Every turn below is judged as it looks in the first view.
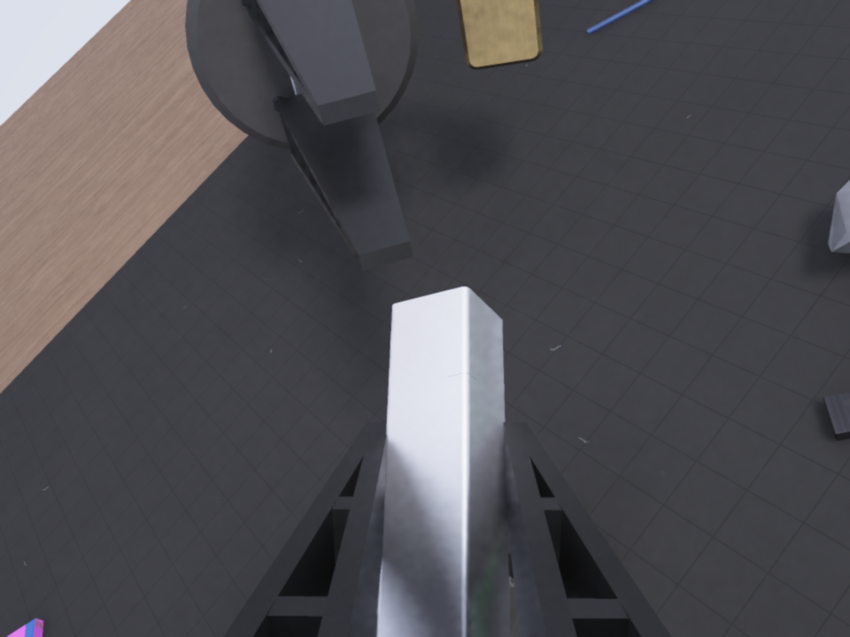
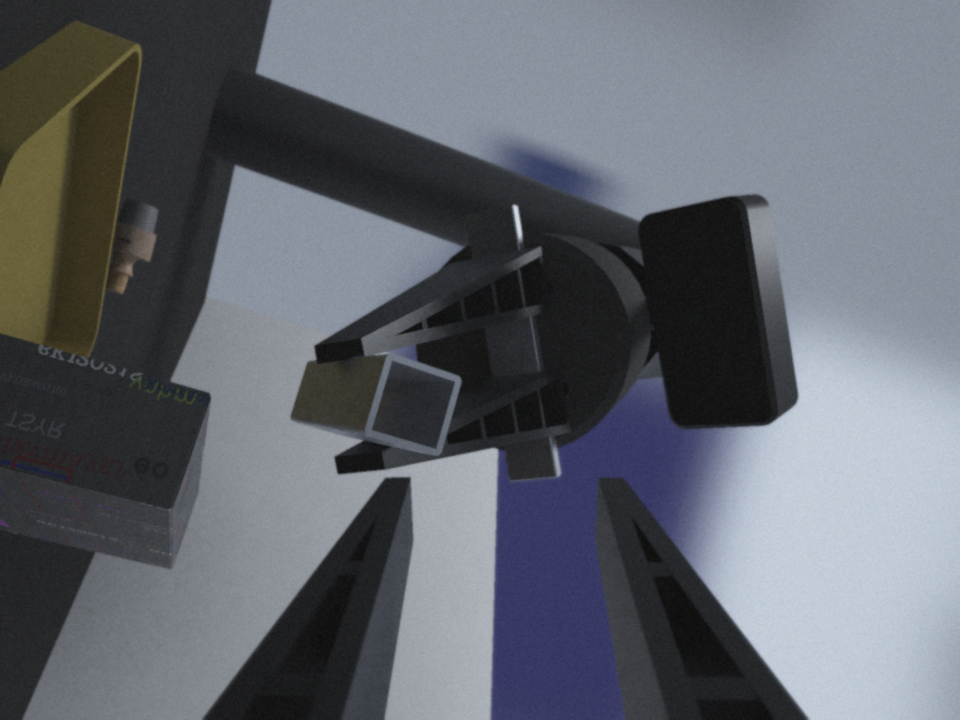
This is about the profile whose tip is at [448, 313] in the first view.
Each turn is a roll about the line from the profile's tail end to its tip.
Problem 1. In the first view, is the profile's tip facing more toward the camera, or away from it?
away

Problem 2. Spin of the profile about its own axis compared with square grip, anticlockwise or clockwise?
anticlockwise

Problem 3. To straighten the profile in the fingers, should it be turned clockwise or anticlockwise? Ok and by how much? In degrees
28° clockwise
